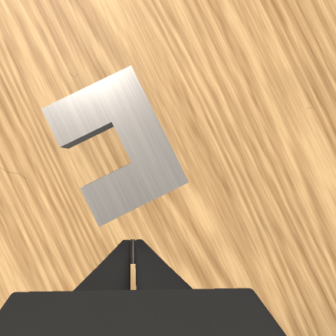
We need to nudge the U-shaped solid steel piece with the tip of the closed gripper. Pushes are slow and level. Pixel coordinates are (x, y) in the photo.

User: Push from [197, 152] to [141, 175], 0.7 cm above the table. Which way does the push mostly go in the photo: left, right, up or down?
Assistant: left

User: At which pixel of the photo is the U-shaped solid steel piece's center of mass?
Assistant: [120, 144]

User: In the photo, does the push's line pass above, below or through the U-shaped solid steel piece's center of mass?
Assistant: Below it

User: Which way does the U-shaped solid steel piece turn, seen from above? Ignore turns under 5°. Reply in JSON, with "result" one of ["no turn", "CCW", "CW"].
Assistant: {"result": "CW"}
